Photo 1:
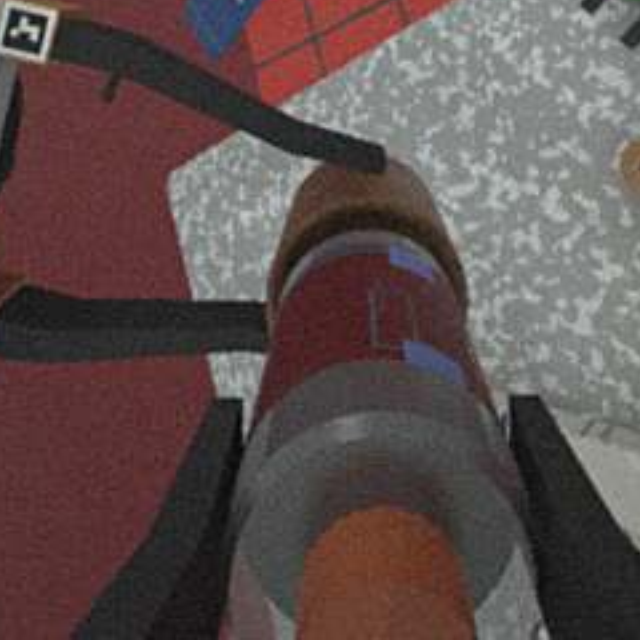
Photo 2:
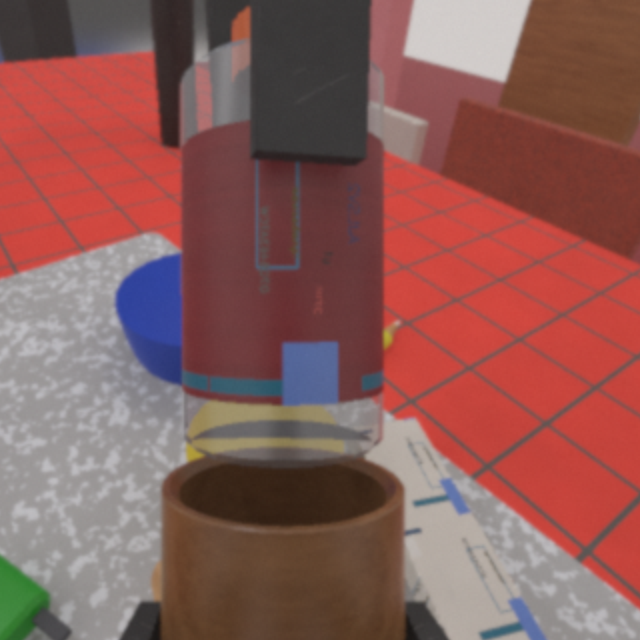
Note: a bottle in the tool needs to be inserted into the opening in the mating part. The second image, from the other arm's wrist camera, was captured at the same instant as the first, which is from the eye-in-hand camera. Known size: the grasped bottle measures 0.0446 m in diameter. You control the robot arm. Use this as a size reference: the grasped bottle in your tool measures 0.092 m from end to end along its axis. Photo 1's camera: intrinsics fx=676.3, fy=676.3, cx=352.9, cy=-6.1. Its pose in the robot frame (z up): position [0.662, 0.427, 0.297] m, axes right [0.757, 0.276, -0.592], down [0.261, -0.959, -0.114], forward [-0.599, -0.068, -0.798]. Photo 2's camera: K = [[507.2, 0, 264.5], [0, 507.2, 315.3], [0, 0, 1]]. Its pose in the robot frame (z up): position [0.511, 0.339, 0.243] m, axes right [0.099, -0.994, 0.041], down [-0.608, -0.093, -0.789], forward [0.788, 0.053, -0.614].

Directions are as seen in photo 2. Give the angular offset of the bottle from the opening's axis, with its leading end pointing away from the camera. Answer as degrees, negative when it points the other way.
0

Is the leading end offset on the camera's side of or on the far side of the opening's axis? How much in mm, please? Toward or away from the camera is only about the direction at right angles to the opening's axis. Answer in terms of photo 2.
0 mm

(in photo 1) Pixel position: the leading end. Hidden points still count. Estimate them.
(367, 317)

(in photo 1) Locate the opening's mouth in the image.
(367, 301)

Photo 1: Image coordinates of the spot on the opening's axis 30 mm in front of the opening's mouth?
(370, 360)

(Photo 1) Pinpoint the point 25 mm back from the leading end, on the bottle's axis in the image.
(370, 370)

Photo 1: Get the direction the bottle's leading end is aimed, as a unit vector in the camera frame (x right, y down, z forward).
[0.00, 0.02, 1.00]

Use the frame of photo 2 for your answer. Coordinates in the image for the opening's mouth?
(282, 478)

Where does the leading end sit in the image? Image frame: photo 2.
(282, 439)

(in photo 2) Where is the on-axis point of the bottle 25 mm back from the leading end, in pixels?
(282, 329)

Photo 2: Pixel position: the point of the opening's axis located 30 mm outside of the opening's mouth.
(282, 346)

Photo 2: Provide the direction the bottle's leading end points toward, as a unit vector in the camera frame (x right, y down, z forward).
[0.00, 1.00, 0.02]

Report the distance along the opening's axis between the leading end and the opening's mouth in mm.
9 mm

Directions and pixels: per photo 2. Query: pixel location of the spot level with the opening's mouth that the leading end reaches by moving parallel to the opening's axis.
(282, 478)

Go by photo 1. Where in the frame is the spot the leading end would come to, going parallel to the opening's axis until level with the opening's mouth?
(367, 301)

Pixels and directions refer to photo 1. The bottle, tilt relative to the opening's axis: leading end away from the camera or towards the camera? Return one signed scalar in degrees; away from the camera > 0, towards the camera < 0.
0

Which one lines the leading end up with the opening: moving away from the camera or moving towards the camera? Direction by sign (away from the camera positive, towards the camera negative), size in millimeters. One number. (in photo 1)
0
